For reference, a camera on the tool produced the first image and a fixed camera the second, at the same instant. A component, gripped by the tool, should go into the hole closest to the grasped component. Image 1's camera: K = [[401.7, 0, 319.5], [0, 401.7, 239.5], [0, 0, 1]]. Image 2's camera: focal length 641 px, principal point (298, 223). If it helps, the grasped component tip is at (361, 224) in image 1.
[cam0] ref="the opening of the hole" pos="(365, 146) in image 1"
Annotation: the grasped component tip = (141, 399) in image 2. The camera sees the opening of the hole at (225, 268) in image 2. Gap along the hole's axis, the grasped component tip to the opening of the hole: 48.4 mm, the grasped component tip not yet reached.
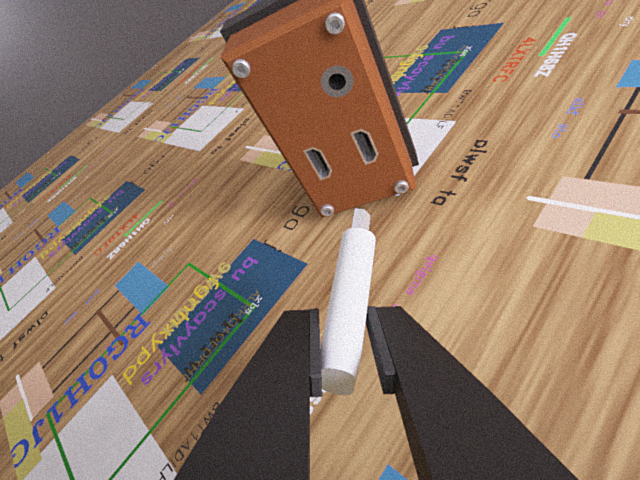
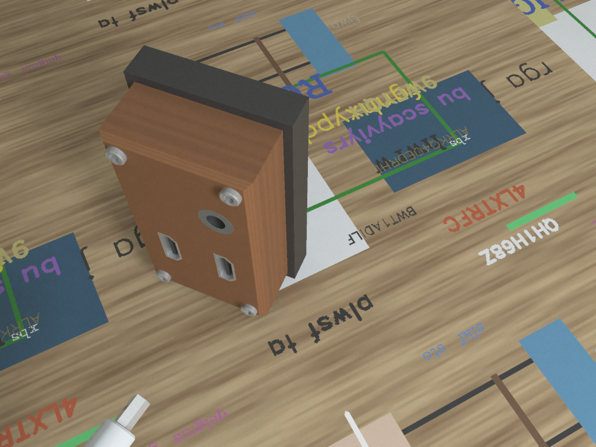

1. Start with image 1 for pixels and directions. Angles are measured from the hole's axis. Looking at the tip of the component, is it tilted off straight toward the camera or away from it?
Toward

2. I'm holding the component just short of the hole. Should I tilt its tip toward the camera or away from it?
Away from the camera.

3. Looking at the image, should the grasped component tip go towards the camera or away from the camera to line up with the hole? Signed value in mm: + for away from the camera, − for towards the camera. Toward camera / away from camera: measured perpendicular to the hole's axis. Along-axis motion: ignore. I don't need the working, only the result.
5.3

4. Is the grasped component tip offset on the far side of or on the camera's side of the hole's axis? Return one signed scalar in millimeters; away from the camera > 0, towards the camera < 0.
-5.3

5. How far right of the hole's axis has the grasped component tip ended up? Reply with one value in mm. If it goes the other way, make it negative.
-3.0

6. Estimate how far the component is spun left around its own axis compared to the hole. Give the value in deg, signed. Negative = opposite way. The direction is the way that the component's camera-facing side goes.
-24

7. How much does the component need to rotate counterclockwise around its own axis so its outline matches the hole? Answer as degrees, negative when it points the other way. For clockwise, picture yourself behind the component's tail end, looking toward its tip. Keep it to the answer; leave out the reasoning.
24

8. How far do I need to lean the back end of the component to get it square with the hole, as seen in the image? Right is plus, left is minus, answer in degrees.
9°

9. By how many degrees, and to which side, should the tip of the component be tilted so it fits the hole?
9° to the left
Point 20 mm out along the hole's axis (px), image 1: (368, 178)
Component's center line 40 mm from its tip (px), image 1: (341, 349)
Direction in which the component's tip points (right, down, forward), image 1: [0.18, -0.77, 0.62]
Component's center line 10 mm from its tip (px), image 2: (118, 430)
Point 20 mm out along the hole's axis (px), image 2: (196, 322)
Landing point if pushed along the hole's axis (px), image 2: (220, 258)
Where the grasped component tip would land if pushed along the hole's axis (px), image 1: (357, 135)

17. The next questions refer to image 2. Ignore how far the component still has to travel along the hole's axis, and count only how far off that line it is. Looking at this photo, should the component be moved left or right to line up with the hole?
It should be moved right.

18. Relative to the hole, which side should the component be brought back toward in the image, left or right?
Right
